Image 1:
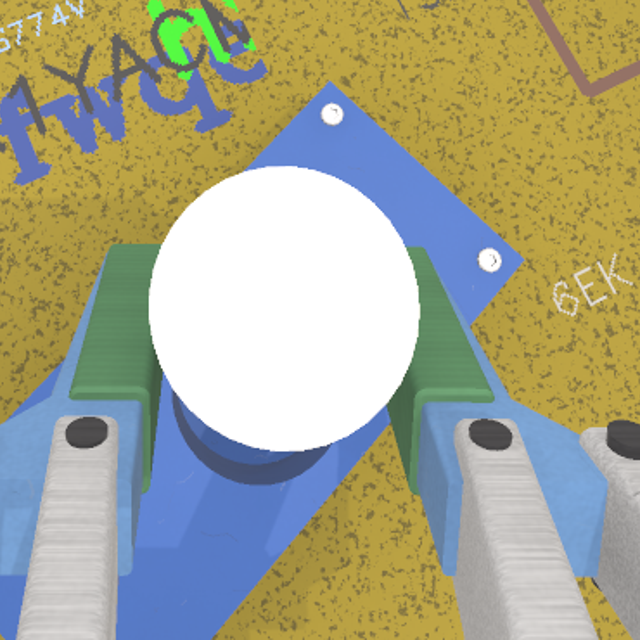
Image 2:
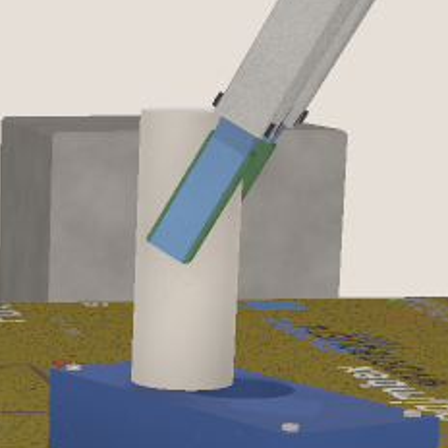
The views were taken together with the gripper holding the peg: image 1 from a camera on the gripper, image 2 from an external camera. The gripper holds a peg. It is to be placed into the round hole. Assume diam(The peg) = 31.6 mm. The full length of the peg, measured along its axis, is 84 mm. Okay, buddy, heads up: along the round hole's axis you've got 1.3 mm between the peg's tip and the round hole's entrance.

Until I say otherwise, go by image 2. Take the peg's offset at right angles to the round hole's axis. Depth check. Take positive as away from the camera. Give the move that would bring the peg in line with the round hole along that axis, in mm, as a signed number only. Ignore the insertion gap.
-2.3
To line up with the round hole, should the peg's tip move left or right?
Right
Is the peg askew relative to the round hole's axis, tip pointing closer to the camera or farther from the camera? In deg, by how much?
Farther, 0.2°
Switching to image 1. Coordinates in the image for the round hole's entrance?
[259, 388]
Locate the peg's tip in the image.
[257, 297]
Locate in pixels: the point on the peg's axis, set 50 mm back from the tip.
[269, 299]
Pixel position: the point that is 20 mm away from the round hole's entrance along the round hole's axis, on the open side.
[264, 399]
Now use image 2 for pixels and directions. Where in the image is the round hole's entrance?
[237, 388]
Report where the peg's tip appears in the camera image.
[181, 381]
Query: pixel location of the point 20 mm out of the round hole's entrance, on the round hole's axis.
[240, 324]
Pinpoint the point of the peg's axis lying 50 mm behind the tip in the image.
[188, 221]
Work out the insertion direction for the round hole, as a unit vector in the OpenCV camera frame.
[0.00, 0.97, 0.22]
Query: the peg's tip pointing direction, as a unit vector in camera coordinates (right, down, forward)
[0.00, 0.97, 0.23]
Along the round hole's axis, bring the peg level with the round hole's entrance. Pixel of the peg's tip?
[181, 385]
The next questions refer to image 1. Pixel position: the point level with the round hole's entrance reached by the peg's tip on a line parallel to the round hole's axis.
[256, 297]
